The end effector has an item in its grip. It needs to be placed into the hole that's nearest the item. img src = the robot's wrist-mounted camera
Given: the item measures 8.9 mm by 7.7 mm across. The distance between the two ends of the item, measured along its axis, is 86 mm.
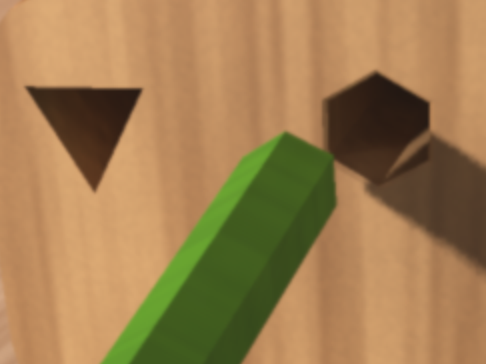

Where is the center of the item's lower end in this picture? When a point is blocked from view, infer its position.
(289, 180)

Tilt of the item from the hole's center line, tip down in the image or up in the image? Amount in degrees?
1° up

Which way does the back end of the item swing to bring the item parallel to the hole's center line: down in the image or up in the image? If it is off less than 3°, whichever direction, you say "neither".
neither

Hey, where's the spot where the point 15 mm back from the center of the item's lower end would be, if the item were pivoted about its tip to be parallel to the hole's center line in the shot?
(222, 265)

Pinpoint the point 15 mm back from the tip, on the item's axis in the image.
(231, 271)

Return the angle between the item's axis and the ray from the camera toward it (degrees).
32

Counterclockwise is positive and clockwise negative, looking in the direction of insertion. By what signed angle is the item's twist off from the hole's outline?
+2°

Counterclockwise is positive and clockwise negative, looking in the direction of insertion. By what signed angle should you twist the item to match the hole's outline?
-2°

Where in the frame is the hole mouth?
(376, 132)

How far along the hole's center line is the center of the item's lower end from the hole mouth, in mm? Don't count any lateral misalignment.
11.6 mm
